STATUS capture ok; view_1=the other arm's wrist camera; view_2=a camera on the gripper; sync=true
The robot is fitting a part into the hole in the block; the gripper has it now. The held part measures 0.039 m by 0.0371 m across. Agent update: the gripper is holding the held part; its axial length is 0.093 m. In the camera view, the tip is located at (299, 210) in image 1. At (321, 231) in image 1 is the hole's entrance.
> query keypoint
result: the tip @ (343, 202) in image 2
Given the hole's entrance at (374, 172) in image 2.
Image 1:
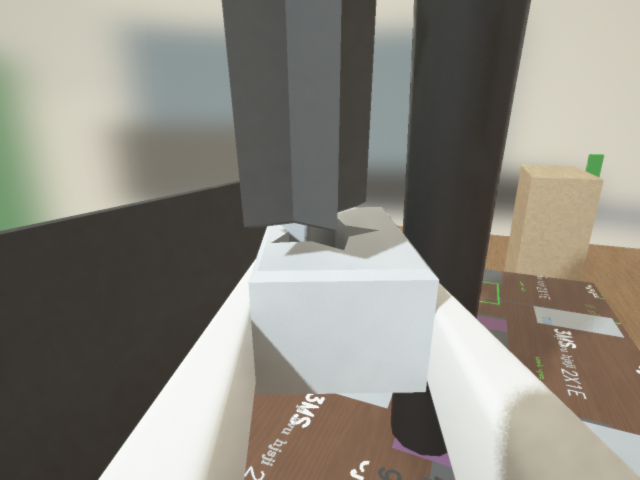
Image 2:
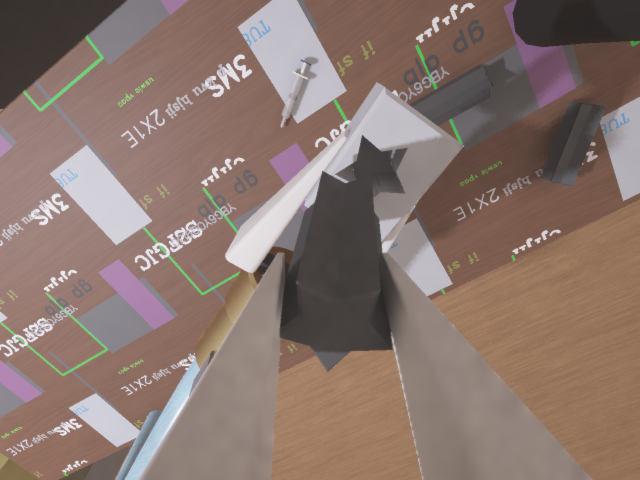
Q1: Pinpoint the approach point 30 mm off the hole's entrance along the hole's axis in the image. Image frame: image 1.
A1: (320, 143)
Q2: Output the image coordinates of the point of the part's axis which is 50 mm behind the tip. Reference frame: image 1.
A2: (293, 12)
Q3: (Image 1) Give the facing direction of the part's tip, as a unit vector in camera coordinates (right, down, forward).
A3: [0.01, 0.90, 0.44]
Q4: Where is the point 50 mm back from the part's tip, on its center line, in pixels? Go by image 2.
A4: (338, 254)
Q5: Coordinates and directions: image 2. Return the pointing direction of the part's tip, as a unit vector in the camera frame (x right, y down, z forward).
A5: [0.10, -0.53, 0.84]
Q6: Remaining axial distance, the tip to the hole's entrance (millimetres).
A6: 12.6 mm
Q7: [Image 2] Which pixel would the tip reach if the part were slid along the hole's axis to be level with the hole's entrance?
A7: (342, 194)
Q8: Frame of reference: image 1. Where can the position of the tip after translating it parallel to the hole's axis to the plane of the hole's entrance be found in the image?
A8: (300, 250)
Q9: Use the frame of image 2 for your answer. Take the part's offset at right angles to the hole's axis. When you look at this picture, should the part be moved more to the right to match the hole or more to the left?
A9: right
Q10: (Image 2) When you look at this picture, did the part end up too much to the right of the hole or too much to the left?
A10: left
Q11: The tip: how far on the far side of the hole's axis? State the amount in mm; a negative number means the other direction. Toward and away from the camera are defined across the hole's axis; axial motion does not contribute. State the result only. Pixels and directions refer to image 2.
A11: +8.2
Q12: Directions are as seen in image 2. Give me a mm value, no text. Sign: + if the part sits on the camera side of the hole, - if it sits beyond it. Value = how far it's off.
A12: -8.2
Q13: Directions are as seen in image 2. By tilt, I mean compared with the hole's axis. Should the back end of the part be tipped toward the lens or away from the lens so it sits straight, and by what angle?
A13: Toward the lens, 4°
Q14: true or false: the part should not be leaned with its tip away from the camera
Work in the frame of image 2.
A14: false
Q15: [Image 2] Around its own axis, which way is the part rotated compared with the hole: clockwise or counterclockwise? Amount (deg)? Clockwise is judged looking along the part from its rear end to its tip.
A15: Counterclockwise, 11°
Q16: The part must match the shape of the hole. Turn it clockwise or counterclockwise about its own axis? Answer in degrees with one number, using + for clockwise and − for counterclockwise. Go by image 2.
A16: +11
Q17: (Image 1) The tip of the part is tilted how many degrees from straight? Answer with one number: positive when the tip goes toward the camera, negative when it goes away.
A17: -5°
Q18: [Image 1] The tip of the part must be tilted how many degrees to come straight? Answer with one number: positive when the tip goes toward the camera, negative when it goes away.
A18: +5°
